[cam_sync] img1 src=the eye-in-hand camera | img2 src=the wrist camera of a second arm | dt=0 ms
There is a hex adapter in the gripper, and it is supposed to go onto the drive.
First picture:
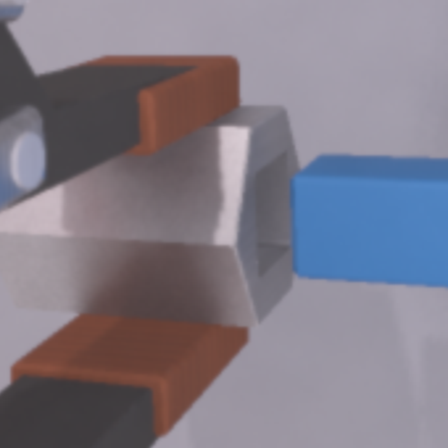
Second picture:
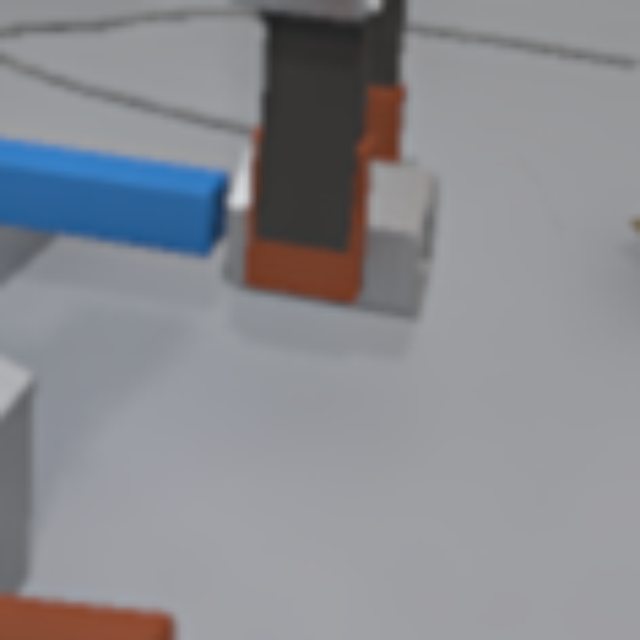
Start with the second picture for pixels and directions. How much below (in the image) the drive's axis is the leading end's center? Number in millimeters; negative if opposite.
0.0
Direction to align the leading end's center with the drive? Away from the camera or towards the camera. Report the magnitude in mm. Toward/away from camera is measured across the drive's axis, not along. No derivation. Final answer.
0.1 mm towards
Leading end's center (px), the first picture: (273, 212)
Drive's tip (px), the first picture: (304, 213)
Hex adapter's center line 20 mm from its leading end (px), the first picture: (126, 205)
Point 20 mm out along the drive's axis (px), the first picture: (155, 206)
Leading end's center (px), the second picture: (243, 218)
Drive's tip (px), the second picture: (221, 214)
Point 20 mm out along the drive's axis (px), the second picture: (330, 231)
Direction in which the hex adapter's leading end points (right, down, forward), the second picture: [-0.96, -0.12, 0.25]
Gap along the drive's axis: 4.0 mm
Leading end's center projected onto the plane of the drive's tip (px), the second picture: (221, 214)
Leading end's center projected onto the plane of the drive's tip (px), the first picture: (304, 214)
